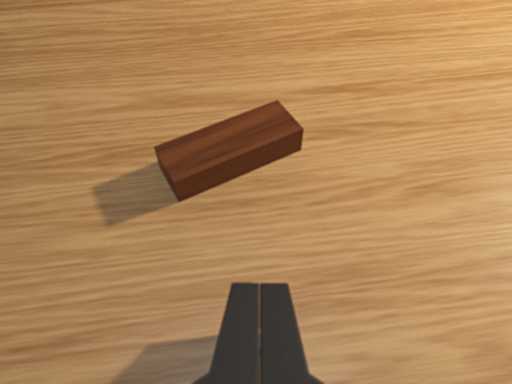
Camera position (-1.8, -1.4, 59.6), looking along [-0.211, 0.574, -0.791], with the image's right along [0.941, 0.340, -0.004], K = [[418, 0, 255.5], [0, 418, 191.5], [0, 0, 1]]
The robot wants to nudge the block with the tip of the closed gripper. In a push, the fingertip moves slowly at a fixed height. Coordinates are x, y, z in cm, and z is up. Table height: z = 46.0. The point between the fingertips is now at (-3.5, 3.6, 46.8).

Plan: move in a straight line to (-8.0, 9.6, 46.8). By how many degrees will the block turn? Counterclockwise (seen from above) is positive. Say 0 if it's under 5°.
-35
